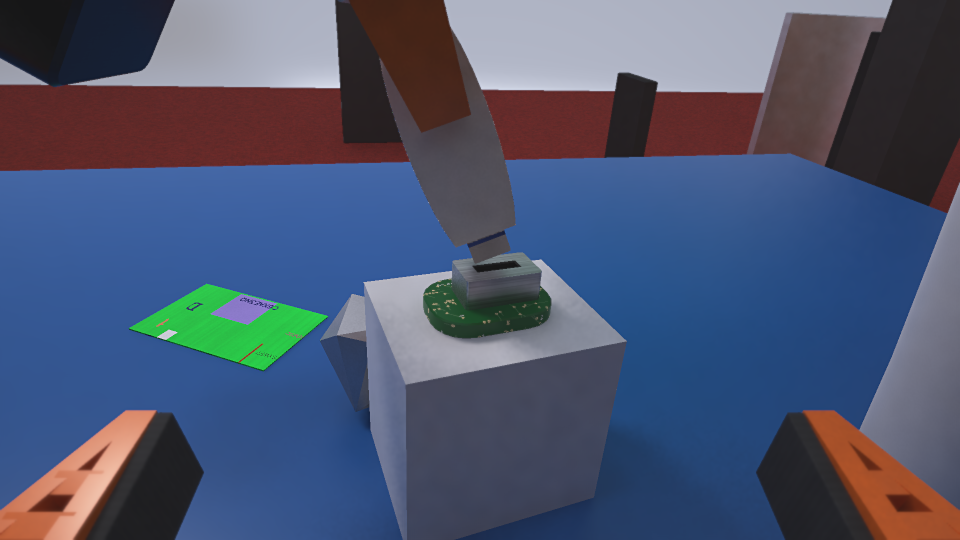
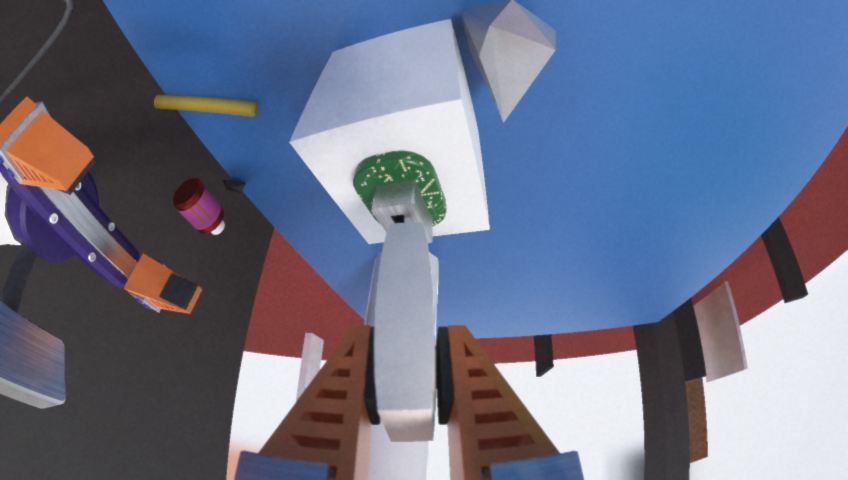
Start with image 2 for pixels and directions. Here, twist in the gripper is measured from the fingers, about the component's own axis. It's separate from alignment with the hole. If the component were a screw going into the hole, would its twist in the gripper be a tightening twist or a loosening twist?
It would be a loosening twist of 5 degrees.
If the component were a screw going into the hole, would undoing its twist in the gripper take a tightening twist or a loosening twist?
It would take a tightening twist of 5 degrees.
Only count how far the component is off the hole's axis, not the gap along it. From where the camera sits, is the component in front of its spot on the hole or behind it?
in front
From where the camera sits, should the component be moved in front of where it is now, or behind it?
behind
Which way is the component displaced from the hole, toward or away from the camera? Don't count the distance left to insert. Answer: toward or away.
toward
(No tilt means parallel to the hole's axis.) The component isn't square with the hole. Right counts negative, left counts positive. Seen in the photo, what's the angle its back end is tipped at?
-2°
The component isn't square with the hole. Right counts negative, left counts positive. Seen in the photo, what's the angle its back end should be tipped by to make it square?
2°
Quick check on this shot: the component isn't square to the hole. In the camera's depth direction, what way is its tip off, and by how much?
Away from the camera, 22°
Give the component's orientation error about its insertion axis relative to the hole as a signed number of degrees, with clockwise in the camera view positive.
12°
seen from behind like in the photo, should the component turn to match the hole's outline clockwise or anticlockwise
anticlockwise
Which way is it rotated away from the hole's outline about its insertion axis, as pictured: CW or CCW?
CW
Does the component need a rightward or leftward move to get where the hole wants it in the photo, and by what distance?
Leftward, 2 mm
